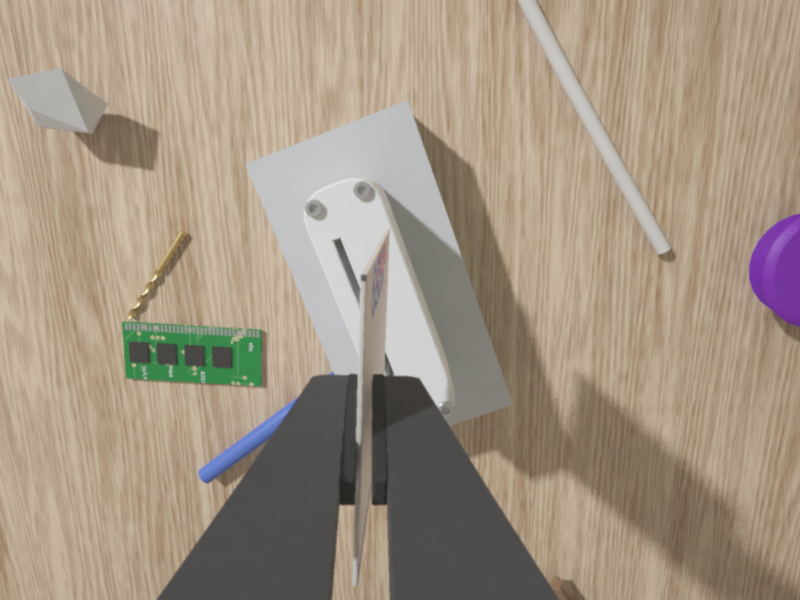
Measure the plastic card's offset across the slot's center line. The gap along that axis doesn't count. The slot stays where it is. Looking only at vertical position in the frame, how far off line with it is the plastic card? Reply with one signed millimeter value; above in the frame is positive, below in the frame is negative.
+5.3 mm

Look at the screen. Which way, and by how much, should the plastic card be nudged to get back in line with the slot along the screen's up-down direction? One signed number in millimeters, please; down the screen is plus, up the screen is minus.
+5.3 mm

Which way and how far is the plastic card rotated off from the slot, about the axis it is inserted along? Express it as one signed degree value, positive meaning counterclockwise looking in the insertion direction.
-22.7°

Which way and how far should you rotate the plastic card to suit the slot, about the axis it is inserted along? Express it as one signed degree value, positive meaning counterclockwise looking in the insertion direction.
+22.7°

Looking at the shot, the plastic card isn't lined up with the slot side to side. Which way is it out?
Right

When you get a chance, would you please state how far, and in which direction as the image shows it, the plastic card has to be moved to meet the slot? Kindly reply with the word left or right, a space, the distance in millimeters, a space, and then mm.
left 8.1 mm

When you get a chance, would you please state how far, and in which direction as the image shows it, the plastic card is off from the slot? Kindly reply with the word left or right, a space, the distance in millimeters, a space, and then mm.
right 8.1 mm
